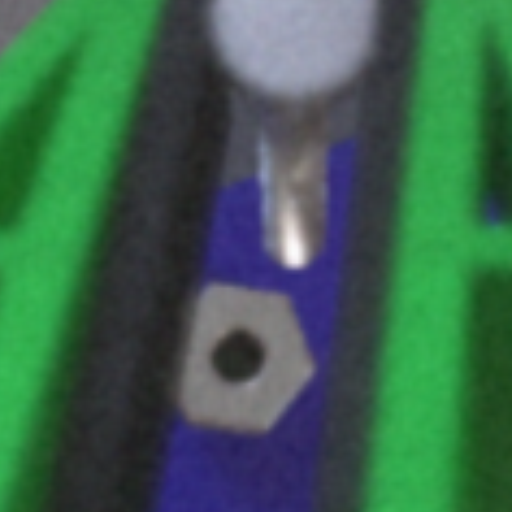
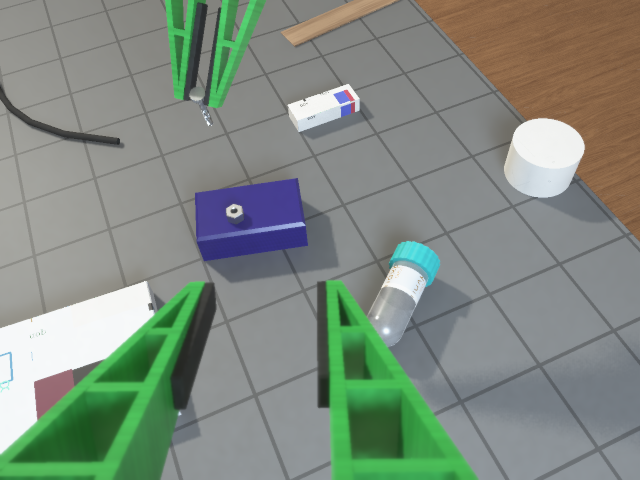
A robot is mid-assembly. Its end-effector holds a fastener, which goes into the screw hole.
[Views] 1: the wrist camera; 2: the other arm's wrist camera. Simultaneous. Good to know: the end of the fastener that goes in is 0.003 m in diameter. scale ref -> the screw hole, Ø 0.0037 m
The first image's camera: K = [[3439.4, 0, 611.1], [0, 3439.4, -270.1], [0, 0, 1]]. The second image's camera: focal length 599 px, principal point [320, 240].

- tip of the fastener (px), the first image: [294, 238]
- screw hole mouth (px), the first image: [238, 356]
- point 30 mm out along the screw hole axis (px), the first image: [260, 313]
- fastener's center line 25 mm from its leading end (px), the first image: [294, 18]
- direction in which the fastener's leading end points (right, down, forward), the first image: [-0.08, 0.51, 0.86]
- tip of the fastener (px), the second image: [210, 123]
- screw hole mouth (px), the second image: [234, 210]
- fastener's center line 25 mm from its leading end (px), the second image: [197, 93]
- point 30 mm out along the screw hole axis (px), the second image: [224, 175]
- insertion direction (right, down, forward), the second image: [0.05, 0.57, 0.82]
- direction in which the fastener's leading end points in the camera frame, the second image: [0.05, 0.33, 0.94]
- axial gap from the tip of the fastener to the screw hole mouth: 66.7 mm
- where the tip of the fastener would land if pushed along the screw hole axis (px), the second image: [234, 210]
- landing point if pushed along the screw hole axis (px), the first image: [236, 355]

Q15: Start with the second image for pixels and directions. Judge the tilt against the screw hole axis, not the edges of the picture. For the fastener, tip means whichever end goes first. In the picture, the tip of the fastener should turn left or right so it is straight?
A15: left

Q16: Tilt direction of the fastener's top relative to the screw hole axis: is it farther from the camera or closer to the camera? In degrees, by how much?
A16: closer, 15°

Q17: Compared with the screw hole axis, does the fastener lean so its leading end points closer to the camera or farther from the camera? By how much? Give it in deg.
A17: farther, 15°
